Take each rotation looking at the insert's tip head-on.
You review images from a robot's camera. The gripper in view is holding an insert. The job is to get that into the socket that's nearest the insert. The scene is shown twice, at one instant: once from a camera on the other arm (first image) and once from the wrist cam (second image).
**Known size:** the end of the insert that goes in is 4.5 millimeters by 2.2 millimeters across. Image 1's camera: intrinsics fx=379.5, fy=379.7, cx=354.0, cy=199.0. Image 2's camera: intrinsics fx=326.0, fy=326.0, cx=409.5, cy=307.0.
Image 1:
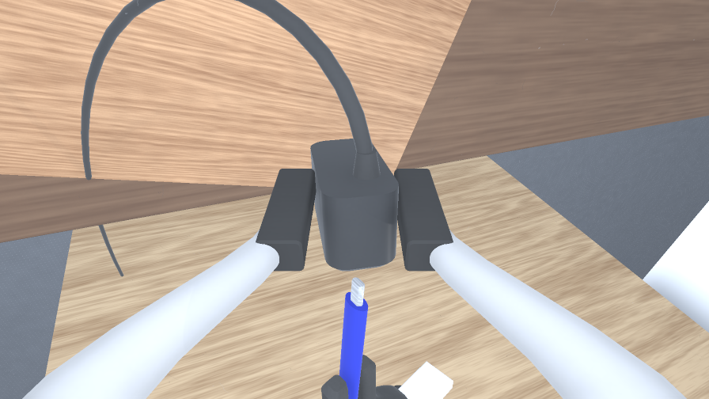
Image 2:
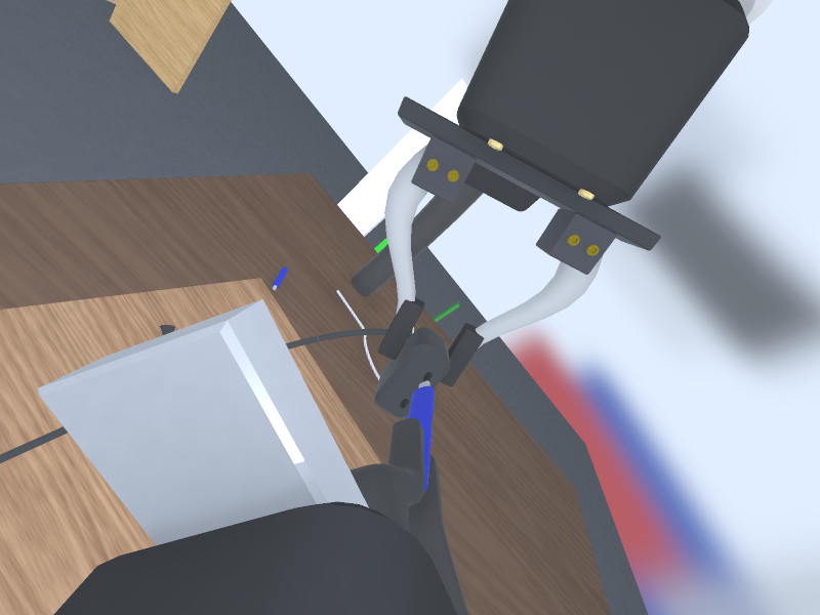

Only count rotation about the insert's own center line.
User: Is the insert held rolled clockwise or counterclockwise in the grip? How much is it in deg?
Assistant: Clockwise, 8 degrees
